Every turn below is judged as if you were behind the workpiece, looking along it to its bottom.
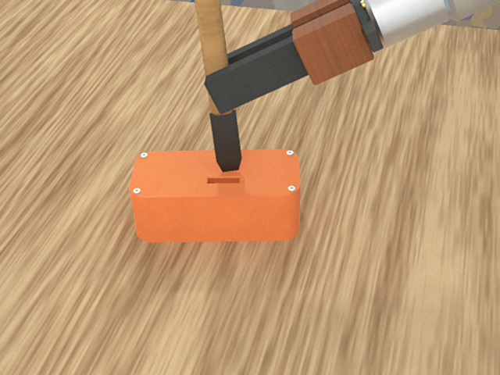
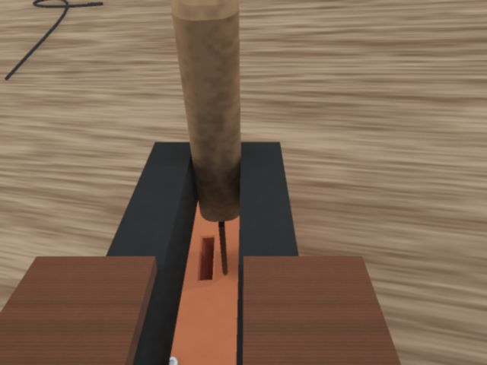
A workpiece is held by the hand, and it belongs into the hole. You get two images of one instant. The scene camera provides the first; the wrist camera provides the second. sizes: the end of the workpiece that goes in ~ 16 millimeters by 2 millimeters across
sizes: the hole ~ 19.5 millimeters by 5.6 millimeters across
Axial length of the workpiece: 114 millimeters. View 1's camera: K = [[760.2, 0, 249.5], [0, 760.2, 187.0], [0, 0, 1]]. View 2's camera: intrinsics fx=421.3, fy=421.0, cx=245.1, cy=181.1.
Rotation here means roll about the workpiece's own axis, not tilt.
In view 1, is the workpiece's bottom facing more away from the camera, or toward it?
away
